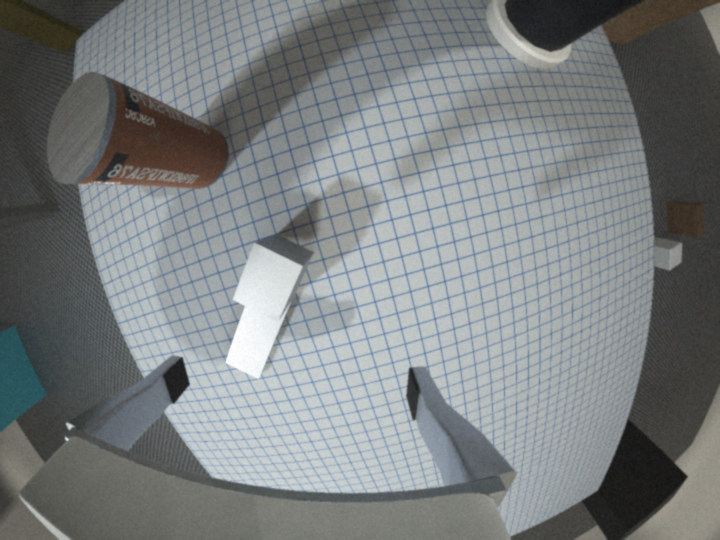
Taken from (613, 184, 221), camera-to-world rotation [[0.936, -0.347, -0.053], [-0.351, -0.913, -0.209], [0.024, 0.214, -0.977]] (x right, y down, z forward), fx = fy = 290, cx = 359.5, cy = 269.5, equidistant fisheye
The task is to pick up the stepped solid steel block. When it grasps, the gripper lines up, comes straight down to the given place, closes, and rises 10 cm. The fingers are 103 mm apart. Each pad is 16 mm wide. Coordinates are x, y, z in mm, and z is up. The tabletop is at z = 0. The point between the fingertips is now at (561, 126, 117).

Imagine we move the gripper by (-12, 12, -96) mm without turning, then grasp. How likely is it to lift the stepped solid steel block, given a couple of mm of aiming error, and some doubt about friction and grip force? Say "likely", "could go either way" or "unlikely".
could go either way

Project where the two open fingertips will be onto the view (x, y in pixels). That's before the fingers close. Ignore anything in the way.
(229, 297) and (363, 299)
